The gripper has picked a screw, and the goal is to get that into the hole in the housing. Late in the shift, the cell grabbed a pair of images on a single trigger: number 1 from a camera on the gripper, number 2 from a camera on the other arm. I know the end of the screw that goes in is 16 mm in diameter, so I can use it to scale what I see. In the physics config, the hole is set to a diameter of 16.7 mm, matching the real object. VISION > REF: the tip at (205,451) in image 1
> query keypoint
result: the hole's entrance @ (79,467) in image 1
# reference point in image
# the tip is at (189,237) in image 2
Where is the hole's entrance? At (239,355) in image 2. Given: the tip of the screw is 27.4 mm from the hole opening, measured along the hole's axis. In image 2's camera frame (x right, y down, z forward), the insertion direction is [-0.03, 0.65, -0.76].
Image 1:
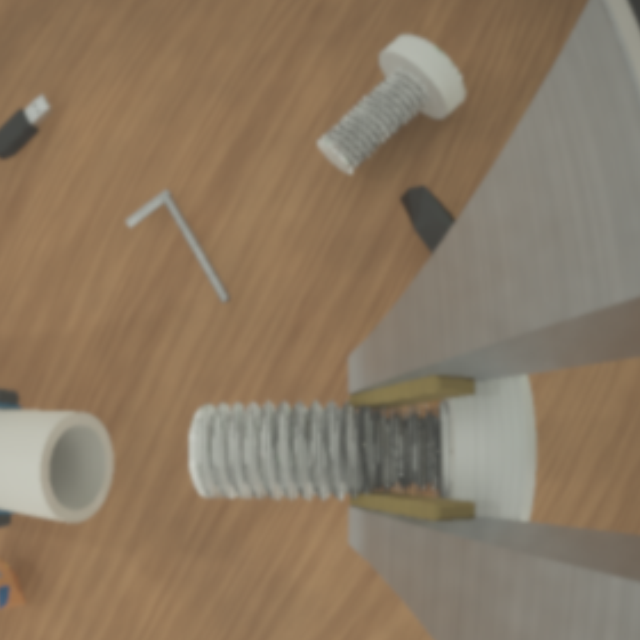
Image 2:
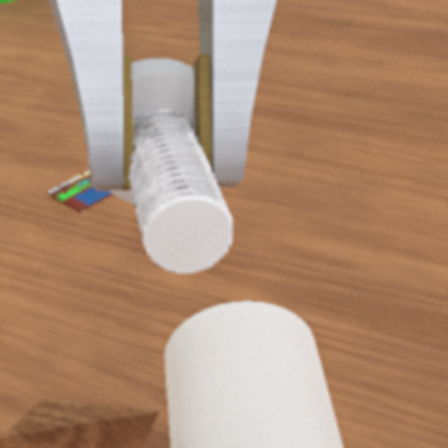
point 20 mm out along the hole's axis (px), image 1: (165,477)
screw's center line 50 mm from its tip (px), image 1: (515,450)
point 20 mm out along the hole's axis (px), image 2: (223,264)
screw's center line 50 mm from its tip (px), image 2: (152,123)
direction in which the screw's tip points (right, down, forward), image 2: [0.04, 0.53, -0.85]
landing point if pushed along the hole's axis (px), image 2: (203,356)
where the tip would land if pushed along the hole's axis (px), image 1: (81,441)
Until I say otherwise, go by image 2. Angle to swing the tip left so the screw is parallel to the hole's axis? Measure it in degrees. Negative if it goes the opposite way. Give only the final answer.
6
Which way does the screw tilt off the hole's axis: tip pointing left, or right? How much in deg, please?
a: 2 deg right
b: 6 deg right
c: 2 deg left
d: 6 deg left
b
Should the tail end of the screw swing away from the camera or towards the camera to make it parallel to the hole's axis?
towards
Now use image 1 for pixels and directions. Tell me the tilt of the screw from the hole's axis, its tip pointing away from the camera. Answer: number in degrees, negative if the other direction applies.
-8
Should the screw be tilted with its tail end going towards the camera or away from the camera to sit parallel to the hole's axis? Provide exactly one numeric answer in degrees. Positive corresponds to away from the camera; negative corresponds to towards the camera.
-8
